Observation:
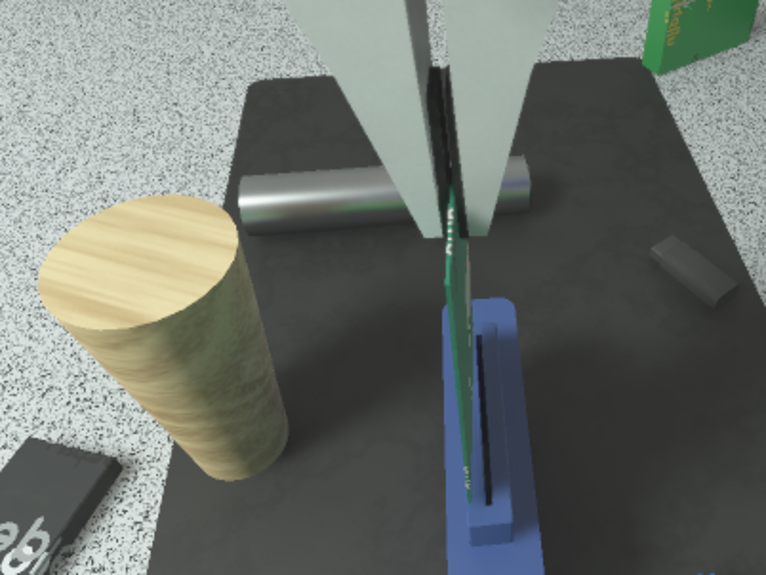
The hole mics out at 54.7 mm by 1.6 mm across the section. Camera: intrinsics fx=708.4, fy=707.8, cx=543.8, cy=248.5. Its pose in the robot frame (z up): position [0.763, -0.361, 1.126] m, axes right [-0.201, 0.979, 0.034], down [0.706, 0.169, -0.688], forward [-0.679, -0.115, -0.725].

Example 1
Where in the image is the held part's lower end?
(471, 410)
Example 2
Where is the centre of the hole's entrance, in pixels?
(483, 412)
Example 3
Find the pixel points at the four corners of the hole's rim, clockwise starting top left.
(476, 337), (481, 336), (492, 501), (486, 502)
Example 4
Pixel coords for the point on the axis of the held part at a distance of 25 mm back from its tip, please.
(467, 359)
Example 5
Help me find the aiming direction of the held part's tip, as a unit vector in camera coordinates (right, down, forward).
[-0.03, 0.69, 0.72]
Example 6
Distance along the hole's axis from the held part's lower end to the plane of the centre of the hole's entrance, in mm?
2.7 mm
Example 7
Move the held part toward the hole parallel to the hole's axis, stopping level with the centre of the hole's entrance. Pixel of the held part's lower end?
(471, 415)
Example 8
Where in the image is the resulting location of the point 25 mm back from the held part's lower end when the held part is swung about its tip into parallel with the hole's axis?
(467, 359)
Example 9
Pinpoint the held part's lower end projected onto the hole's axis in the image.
(483, 407)
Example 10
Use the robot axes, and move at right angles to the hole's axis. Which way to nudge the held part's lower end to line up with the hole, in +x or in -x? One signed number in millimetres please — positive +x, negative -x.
-1.7
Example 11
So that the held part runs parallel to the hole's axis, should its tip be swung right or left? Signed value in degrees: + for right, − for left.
0
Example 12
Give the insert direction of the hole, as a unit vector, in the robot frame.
[0.00, 0.00, -1.00]
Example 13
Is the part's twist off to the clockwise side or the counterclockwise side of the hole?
clockwise
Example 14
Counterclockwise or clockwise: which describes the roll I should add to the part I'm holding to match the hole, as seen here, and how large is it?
Counterclockwise, 3°.
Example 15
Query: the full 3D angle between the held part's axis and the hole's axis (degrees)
0
